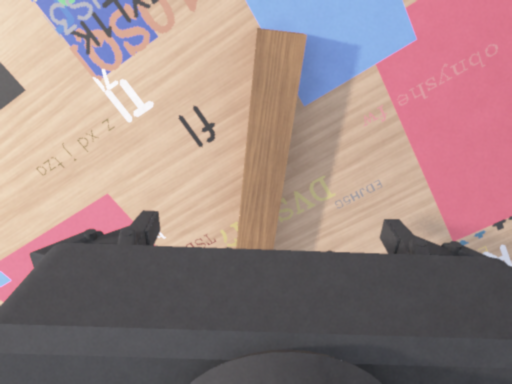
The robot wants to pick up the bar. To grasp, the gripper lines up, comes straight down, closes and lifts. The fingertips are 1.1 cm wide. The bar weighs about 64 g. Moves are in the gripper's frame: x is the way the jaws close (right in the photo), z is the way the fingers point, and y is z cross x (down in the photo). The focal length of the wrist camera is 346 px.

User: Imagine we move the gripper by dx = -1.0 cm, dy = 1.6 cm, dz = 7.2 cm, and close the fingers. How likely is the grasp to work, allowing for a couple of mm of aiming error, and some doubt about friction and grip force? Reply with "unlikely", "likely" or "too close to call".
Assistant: too close to call
